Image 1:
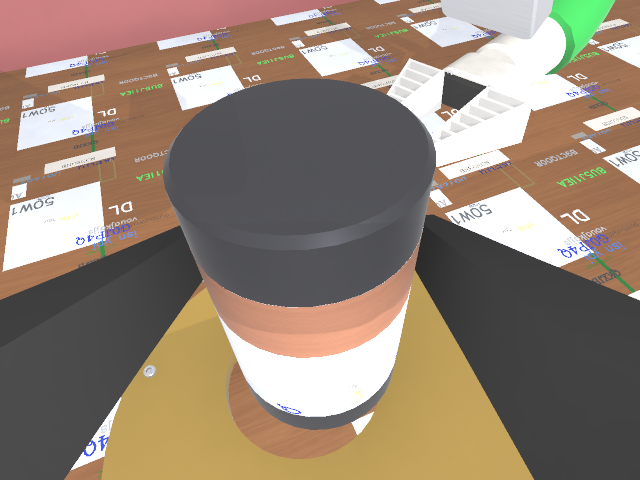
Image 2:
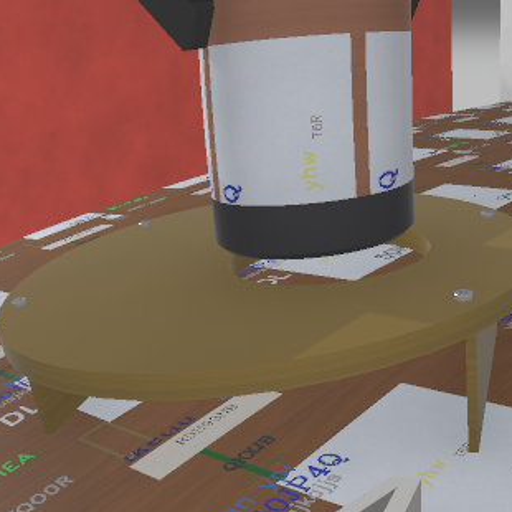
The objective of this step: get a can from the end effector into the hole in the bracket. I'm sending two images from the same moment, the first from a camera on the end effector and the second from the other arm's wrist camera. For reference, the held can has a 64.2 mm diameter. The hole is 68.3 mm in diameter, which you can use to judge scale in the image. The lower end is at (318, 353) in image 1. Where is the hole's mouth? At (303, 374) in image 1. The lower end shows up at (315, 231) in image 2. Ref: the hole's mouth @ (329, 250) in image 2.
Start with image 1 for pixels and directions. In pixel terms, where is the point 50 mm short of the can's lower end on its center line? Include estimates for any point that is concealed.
(312, 285)
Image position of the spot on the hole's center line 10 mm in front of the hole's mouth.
(301, 364)
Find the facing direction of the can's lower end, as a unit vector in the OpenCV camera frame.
[0.04, 0.66, 0.75]
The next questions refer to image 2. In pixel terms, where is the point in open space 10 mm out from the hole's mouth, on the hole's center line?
(327, 222)
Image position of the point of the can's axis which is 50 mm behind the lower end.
(306, 75)
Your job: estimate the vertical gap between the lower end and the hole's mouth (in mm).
9.4 mm
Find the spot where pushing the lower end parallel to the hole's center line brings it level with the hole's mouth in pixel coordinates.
(317, 258)
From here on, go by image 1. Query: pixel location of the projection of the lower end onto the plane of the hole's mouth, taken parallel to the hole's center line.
(319, 362)
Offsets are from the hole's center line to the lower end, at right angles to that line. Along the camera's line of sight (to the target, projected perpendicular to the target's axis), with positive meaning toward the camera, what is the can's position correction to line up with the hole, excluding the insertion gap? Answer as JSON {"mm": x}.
{"mm": 4.1}
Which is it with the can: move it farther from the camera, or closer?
Move it closer to the camera, 4.1 mm.
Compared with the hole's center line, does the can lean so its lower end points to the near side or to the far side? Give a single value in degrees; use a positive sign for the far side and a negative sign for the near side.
0
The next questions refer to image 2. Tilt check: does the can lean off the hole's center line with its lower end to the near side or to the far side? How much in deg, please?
0°
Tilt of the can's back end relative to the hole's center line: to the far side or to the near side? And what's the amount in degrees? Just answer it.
0°
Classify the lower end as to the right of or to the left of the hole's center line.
left
